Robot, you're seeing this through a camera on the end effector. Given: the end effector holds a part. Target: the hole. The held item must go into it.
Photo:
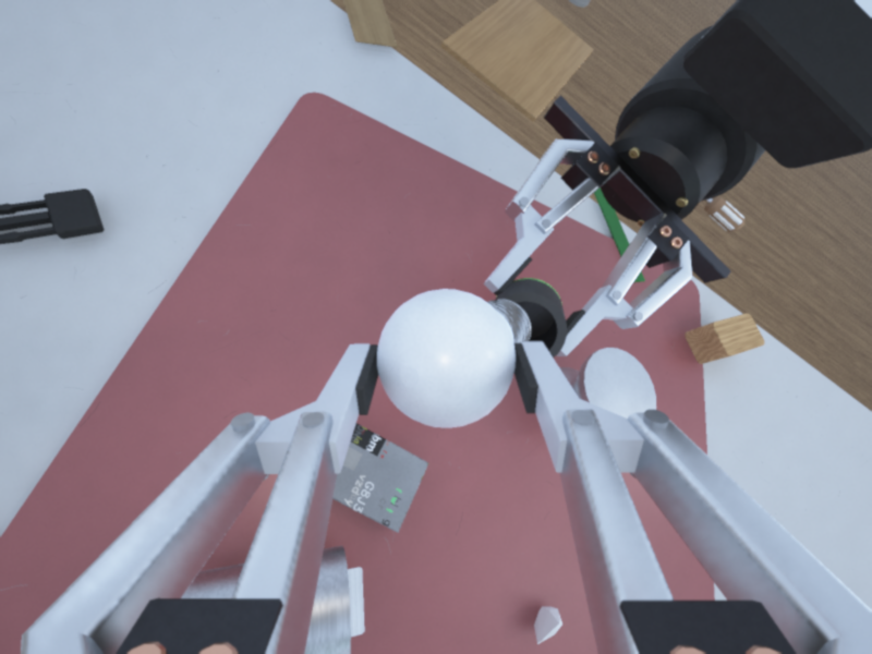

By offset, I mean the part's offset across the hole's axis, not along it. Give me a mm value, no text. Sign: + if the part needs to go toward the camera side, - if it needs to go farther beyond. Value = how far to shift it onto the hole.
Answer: -1.0
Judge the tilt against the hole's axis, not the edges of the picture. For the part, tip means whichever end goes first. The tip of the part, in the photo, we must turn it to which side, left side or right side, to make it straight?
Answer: left
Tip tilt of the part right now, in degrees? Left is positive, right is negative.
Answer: -15°
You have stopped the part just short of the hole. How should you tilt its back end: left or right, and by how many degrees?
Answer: Right, 15°
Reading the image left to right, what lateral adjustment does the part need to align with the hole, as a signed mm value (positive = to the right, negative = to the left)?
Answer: +9.7 mm
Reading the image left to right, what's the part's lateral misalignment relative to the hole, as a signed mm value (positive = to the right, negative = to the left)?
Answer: -9.7 mm
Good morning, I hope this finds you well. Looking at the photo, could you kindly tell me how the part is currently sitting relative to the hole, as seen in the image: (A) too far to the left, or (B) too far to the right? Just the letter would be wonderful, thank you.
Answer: A
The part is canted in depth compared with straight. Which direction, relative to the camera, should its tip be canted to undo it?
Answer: Toward the camera
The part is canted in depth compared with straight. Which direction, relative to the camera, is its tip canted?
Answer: Away from the camera
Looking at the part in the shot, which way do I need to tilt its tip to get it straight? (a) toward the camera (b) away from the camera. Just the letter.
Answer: a
